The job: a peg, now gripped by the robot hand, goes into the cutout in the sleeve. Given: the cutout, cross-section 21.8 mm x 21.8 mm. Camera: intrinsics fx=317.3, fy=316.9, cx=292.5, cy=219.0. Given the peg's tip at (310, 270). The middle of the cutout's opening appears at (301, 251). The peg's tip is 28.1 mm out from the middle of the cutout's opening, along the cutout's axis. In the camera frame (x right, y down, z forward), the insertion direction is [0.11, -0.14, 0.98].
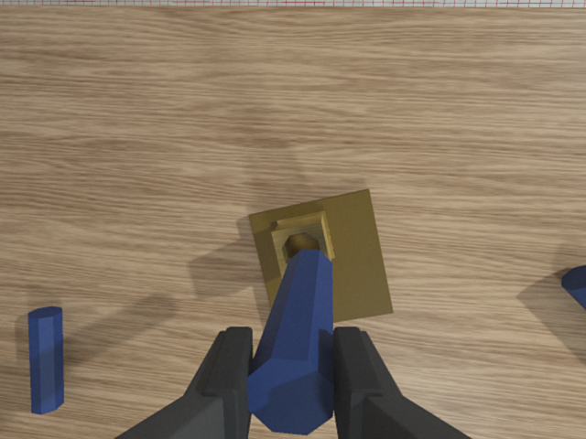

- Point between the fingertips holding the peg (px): (292, 364)
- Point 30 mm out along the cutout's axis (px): (296, 266)
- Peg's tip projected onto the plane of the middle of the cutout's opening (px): (312, 256)
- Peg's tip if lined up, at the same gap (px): (296, 265)
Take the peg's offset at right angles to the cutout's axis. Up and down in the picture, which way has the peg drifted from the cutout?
Down
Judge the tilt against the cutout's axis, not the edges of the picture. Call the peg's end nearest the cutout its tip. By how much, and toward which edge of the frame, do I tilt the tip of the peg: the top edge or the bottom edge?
5° toward the bottom edge
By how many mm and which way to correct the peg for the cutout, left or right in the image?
6.6 mm left
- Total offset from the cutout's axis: 7.0 mm
